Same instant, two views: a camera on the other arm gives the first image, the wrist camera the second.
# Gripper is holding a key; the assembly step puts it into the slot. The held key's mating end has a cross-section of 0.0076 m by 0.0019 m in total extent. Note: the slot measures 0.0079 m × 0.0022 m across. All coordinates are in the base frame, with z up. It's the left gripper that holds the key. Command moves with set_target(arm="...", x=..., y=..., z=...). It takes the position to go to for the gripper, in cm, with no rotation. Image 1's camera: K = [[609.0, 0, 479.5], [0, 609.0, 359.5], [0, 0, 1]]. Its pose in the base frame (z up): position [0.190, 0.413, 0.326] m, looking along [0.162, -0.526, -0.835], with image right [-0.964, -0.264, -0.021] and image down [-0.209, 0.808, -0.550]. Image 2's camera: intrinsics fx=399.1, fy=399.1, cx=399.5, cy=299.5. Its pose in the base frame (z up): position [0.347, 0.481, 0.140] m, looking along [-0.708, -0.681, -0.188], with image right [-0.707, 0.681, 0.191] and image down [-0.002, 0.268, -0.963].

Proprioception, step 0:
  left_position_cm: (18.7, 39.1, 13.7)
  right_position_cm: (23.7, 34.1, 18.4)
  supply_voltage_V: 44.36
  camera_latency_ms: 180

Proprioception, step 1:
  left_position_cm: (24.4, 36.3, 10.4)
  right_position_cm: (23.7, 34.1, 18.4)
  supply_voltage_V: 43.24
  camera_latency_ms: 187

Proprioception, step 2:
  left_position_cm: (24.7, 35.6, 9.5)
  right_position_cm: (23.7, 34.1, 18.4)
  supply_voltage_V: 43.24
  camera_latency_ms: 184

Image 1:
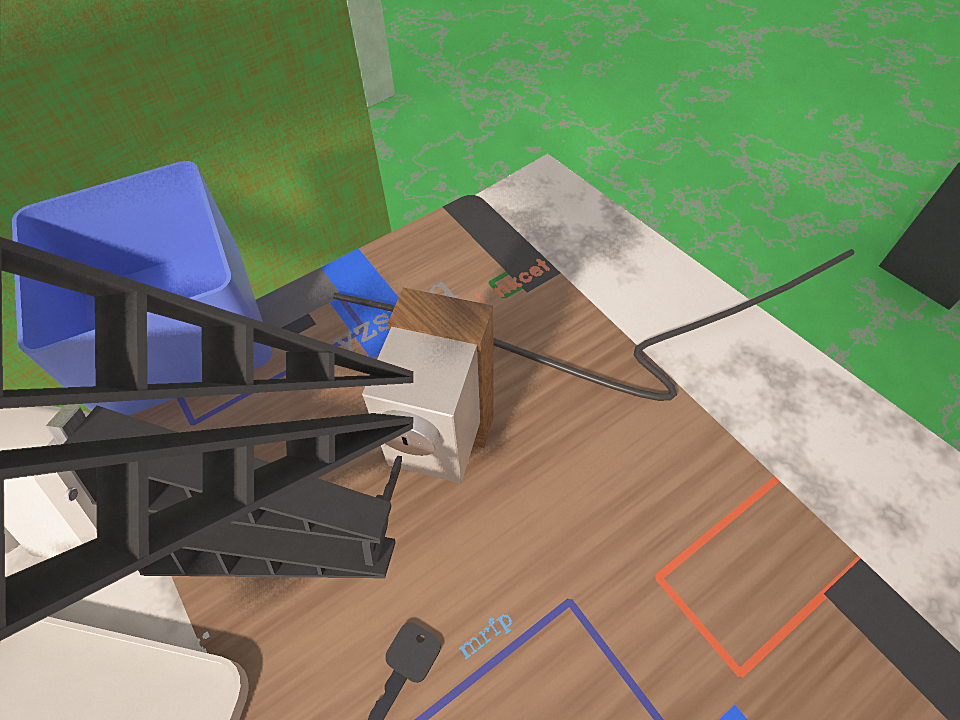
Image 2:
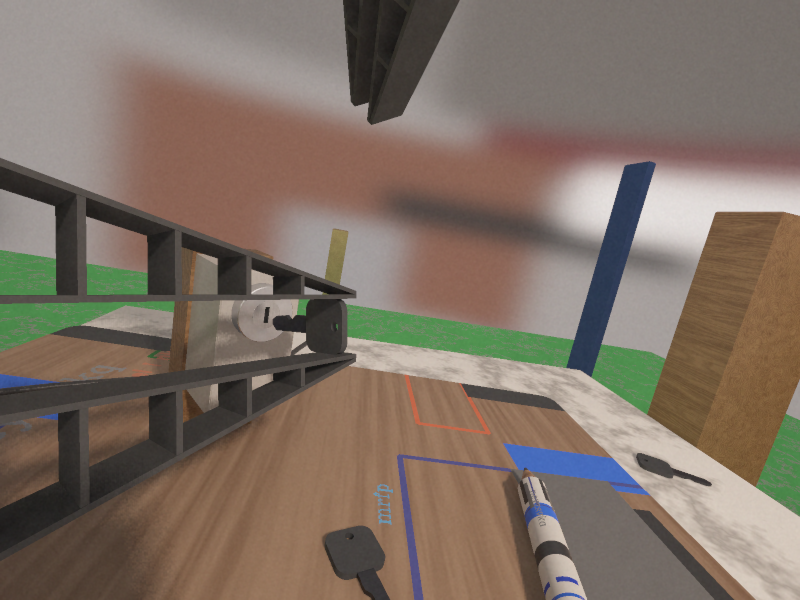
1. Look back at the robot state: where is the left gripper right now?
(24.7, 35.6, 9.5)

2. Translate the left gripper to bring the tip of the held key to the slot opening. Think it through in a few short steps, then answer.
Now at (24.7, 35.6, 9.5)
Move by (0.0, -0.8, 0.1)
x: 24.7 + 0.0 = 24.7
y: 35.6 - 0.8 = 34.8
z: 9.5 + 0.1 = 9.6
Answer: set_target(arm="left", x=24.7, y=34.8, z=9.6)

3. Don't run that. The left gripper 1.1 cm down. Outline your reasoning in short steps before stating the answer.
Now at (24.7, 35.6, 9.5)
Move by (0.0, 0.0, -1.1)
x: 24.7 + 0.0 = 24.7
y: 35.6 + 0.0 = 35.6
z: 9.5 - 1.1 = 8.4
Answer: set_target(arm="left", x=24.7, y=35.6, z=8.4)
